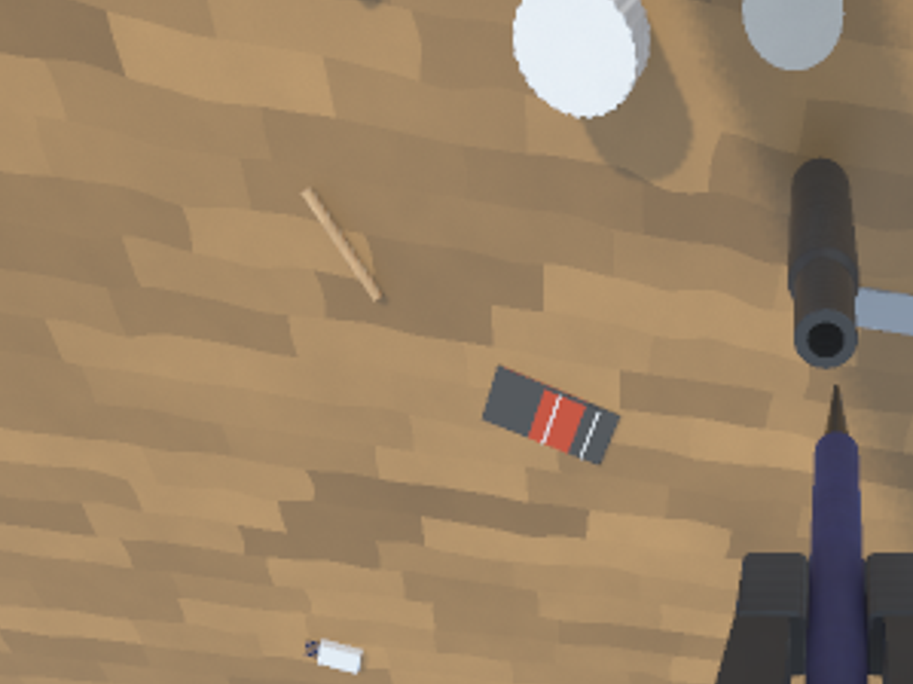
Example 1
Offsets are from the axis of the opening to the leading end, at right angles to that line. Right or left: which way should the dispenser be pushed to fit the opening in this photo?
It should be pushed to the left.
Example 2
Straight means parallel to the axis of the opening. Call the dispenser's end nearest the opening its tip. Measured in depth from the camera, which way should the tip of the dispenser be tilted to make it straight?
Toward the camera
